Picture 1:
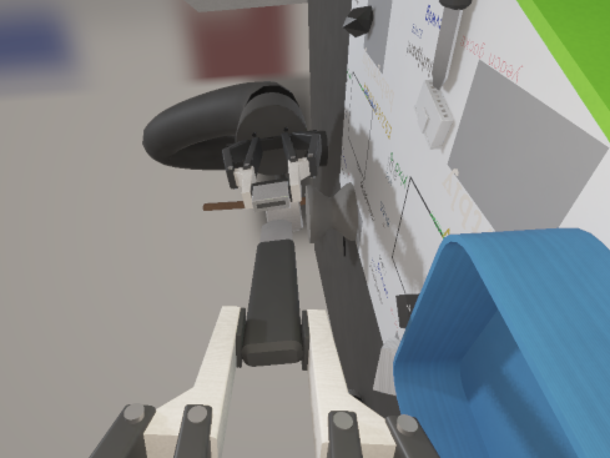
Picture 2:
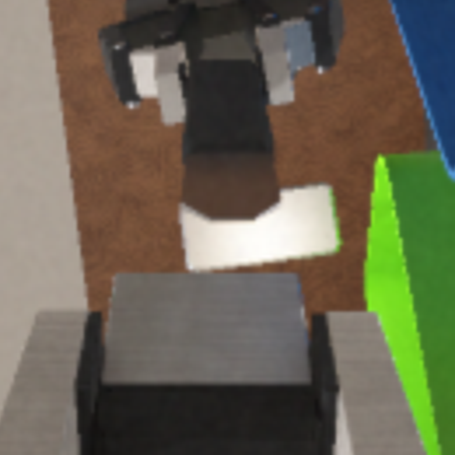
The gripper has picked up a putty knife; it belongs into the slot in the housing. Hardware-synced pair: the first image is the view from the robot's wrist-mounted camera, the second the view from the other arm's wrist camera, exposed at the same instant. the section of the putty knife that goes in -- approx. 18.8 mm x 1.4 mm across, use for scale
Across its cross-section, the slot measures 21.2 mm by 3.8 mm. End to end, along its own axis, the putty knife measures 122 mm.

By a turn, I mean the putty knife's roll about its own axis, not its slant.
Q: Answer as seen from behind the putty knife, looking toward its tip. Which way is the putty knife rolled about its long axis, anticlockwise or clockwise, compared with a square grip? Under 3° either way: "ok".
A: anticlockwise

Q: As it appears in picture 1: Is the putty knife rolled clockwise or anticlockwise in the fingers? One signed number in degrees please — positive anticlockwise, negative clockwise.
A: 10
